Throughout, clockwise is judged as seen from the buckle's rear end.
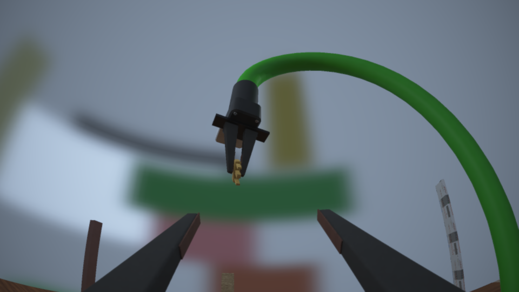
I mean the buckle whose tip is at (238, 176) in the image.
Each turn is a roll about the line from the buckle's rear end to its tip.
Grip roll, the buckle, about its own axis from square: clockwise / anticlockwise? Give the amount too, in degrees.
Clockwise, 12°
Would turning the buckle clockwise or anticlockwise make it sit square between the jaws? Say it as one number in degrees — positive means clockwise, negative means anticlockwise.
-12
